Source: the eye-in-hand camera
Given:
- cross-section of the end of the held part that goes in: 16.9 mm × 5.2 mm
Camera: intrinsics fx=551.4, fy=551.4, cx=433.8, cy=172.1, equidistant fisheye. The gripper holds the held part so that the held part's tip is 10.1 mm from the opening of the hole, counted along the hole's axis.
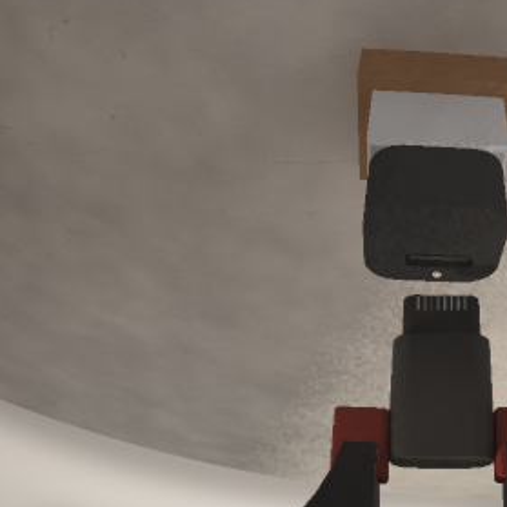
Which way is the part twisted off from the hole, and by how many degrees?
Counterclockwise, 4°

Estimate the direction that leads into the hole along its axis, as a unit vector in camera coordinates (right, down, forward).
[0.00, -0.73, 0.68]

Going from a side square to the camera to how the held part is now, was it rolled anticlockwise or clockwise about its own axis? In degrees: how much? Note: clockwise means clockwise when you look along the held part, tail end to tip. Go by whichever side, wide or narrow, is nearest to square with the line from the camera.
1° clockwise

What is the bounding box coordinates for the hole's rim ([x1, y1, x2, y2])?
[402, 253, 475, 268]

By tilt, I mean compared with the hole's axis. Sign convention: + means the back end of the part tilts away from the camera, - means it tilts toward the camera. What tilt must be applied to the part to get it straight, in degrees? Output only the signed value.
+2

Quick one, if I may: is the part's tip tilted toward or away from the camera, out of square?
Away

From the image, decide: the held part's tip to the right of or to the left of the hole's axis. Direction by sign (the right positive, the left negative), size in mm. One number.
0.5

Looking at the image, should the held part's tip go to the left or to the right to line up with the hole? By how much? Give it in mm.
0.5 mm left

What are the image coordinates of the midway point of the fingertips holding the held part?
[441, 413]

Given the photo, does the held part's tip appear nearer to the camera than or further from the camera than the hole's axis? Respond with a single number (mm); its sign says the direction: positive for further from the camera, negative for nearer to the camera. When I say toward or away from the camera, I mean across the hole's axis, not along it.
0.9

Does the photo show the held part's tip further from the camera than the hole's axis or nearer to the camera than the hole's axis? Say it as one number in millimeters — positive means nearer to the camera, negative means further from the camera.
-0.9

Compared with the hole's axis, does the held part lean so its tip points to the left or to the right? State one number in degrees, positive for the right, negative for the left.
1

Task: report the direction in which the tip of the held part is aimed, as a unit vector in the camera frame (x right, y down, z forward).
[0.01, -0.70, 0.71]

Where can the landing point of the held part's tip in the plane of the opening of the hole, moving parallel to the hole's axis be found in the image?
[441, 263]

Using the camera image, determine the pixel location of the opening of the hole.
[438, 261]

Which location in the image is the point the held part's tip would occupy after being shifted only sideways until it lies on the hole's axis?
[439, 298]

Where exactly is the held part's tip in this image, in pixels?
[441, 300]

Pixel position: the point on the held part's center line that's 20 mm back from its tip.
[441, 381]
